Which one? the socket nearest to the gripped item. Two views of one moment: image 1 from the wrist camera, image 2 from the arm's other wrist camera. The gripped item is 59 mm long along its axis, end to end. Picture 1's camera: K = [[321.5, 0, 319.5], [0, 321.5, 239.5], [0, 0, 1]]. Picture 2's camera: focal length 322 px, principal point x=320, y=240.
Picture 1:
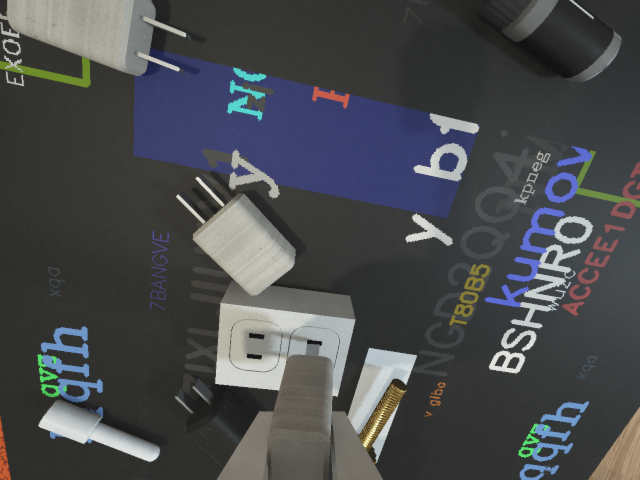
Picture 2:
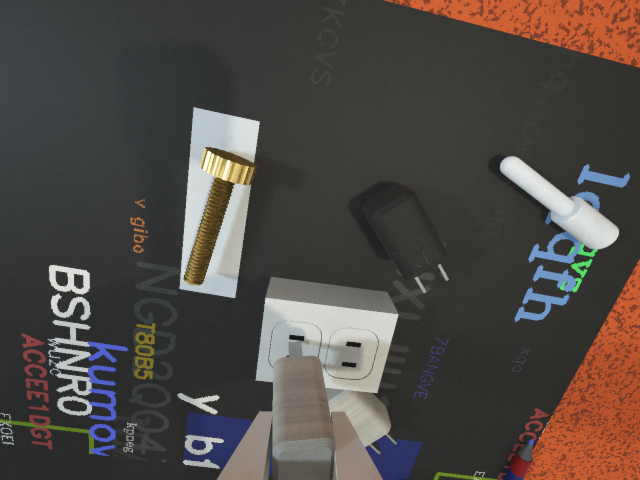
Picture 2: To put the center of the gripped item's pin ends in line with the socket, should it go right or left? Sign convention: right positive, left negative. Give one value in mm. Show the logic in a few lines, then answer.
Tip at x=294, y=352, socket at x=295, y=348
Gap along the axis ≈ 2.8 mm
Pushed straight in, it lands at x=294, y=349
Its miss has a component of 0.3 px left
Scale that way ≈ 1.96 px/mm
Offset = 0.3 / 1.96 = 0.2 mm
So: 0.2
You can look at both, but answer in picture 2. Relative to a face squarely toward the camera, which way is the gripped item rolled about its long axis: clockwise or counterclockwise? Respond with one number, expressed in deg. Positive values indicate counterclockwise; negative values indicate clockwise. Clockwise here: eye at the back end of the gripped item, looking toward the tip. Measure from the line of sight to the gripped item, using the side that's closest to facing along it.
-4
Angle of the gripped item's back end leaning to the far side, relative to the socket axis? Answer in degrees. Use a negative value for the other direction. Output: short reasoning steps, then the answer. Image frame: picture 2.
If it were straight, the gripped item would be seen about 38° from end-on
It's seen about 41° from end-on
Its back end leans 41 - 38 = 3° to the far side, so its tip points to the near side
So: 3
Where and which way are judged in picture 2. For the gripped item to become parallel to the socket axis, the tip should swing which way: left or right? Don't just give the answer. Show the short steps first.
Tip at x=294, y=352
50 mm back along its center line: x=302, y=448
If it were straight, that would be at x=288, y=444
The difference has a component of 14.0 px right
At about 2.79 px/mm, that's 14.0 / 2.79 = 5.0 mm
Its back end leans asin(5.0 / 50) = 6° that way, so its tip points left
So: Right
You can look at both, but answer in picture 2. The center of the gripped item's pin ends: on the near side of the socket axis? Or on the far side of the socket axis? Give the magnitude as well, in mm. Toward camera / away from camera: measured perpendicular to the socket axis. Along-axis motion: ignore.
Far side, 0.6 mm
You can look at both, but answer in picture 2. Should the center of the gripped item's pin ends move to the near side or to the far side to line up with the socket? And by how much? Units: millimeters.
Near side, 0.6 mm
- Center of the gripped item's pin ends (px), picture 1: x=313, y=355
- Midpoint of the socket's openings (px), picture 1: x=312, y=353
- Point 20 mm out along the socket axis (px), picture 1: x=312, y=382
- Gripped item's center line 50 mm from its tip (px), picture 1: x=300, y=444
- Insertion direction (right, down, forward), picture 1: [-0.03, -0.34, 0.94]
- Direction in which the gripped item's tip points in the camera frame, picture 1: [0.07, -0.29, 0.95]
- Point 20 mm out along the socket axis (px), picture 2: x=293, y=376
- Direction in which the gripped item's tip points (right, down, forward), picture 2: [-0.13, -0.37, 0.92]
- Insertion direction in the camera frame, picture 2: [-0.03, -0.32, 0.95]
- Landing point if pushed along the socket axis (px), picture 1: x=312, y=352
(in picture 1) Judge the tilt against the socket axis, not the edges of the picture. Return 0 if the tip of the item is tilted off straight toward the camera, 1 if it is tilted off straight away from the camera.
1
